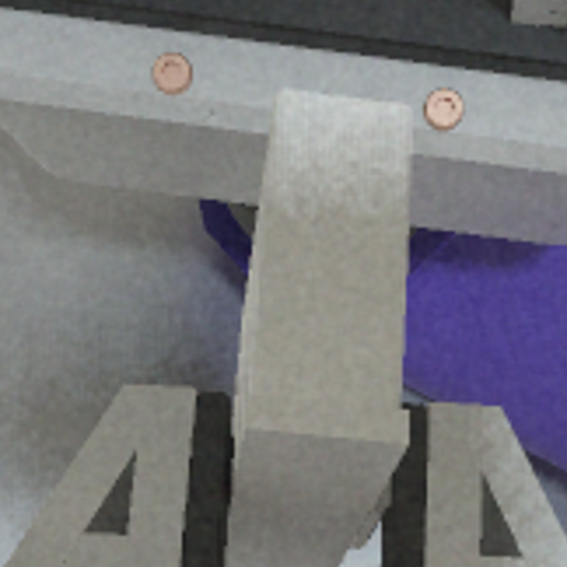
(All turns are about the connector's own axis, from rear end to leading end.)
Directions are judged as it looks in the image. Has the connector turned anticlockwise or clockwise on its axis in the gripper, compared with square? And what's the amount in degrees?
6° clockwise
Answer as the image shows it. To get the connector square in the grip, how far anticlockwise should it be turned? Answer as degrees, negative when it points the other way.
6
